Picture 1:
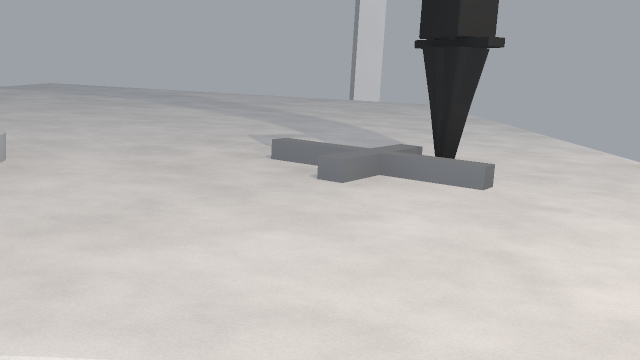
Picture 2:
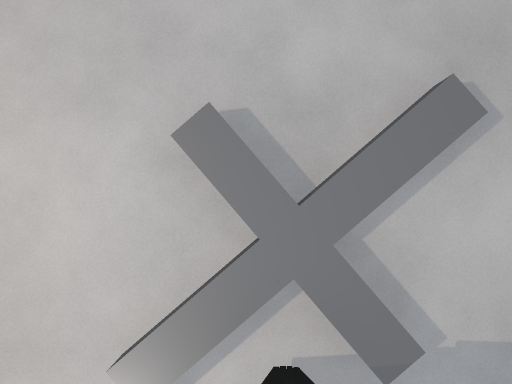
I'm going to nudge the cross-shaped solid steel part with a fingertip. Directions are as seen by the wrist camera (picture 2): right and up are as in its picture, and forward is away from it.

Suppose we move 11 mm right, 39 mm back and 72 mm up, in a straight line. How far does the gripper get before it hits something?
All the way
